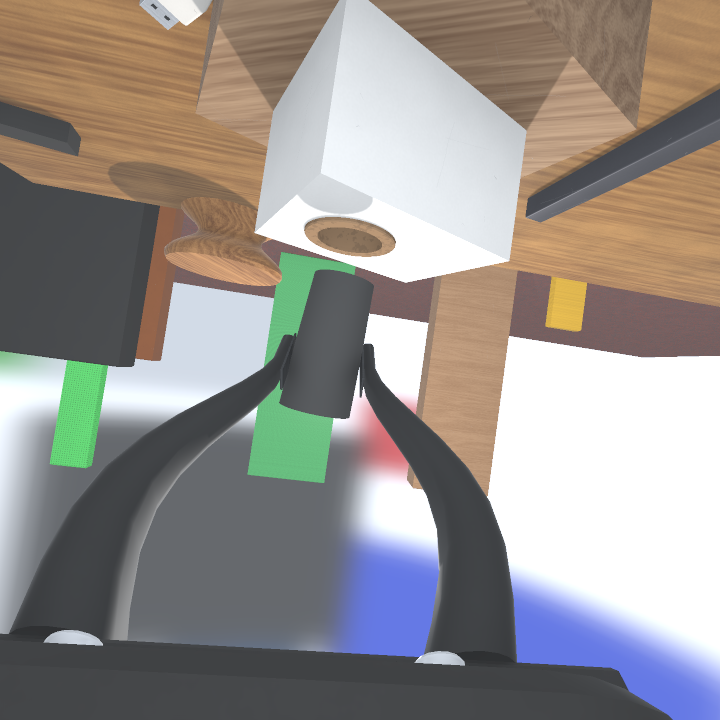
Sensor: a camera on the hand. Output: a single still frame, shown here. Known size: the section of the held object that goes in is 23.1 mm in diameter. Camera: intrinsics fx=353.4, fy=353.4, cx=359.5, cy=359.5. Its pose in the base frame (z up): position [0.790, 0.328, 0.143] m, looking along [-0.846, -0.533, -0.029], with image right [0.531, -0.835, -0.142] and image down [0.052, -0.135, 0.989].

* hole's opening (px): (349, 241)
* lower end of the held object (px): (344, 280)
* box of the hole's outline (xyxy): [317, 227, 382, 253]
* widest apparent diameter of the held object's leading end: 61 px
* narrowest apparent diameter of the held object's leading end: 15 px
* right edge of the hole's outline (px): (381, 246)
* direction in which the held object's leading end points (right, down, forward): [0.22, -0.97, 0.03]
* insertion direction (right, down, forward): [0.14, -0.99, 0.03]
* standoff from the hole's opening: 15.4 mm
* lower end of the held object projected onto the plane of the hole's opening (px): (350, 236)
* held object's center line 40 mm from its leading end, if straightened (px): (327, 394)
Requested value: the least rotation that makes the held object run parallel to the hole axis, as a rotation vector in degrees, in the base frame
[4, 2, 0]
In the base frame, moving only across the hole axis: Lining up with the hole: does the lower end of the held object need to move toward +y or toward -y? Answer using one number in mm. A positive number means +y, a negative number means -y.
-2.0
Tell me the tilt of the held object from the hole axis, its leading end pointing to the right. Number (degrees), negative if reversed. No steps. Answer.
5
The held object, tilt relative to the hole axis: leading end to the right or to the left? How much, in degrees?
right, 5°
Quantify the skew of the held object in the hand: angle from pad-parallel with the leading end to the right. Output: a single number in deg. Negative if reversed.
7
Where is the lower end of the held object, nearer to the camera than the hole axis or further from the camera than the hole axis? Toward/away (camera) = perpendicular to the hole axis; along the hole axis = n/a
nearer
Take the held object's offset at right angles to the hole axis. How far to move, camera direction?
4.5 mm away from the camera.
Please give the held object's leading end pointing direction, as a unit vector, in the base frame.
[0.04, -0.07, -1.00]
